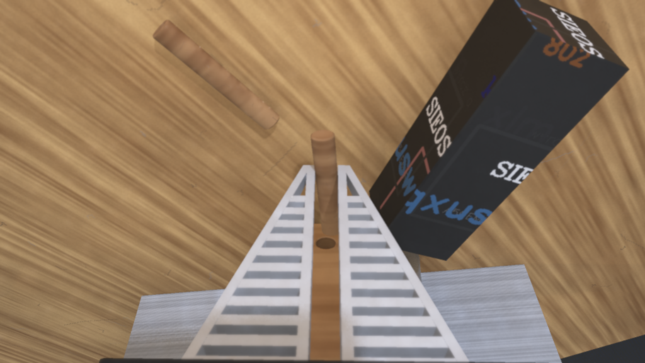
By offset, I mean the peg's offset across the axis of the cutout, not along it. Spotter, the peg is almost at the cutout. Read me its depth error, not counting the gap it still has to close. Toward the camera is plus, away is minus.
+1.6 mm
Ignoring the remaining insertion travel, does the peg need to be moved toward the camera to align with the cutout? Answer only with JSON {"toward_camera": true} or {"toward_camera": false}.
{"toward_camera": false}
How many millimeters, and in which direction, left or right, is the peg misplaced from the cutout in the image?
2.3 mm, right
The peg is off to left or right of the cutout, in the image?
Right
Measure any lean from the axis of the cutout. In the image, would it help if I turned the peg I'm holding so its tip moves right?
No
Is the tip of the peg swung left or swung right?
It's swung right.
